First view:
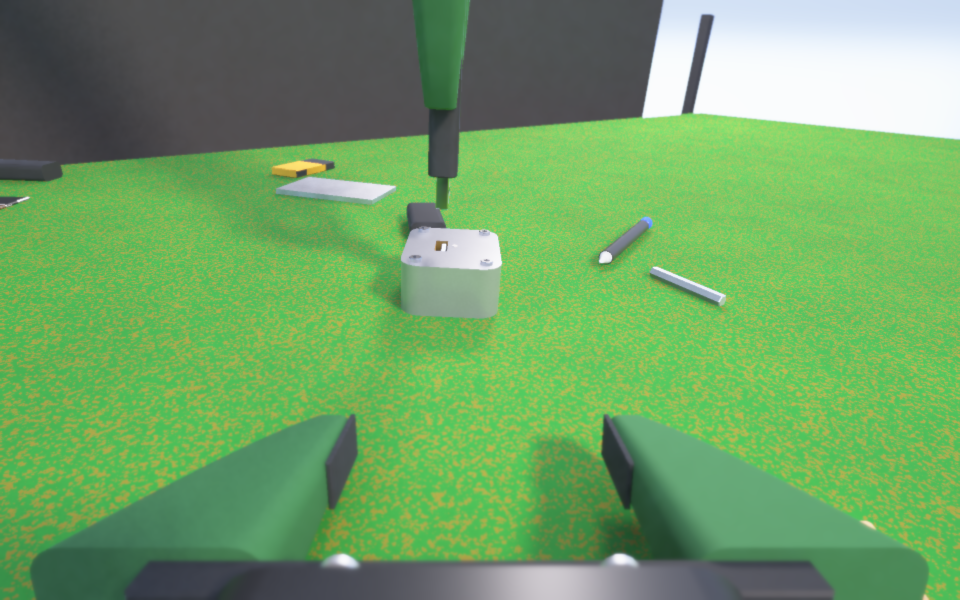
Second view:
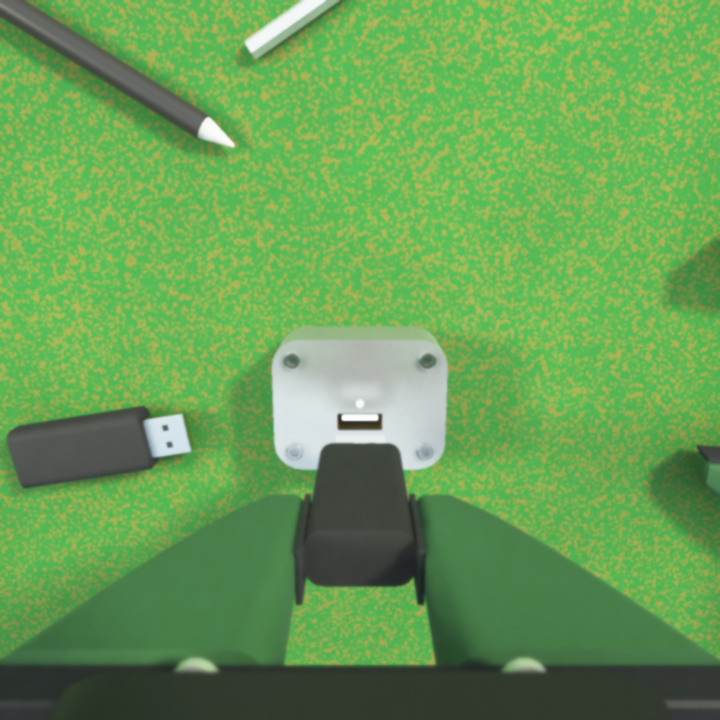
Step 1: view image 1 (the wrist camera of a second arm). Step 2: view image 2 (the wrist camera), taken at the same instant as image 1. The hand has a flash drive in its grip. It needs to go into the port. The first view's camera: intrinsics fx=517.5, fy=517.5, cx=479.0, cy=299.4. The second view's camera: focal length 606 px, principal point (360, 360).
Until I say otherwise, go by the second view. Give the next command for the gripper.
It's lined up and straight, so push it straight in.
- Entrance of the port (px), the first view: (441, 245)
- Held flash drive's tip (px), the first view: (442, 205)
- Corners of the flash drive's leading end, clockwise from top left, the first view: (437, 201), (449, 201), (447, 209), (435, 209)
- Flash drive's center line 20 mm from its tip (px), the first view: (444, 151)
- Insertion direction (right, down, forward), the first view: [-0.06, 0.91, 0.41]
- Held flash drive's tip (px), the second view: (360, 443)
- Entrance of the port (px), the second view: (359, 421)
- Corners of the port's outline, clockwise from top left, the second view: (337, 413), (382, 413), (382, 430), (337, 430)
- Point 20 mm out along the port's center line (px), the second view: (359, 449)
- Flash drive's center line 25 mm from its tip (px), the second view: (360, 488)
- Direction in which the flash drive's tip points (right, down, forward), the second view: [0.00, -0.23, 0.97]
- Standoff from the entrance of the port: 16.0 mm
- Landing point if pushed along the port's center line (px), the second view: (360, 422)
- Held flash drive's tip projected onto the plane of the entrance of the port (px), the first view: (441, 245)
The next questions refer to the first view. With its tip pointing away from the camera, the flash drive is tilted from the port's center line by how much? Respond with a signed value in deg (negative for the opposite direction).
0
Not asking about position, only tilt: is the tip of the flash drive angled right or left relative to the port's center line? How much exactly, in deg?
0 degrees
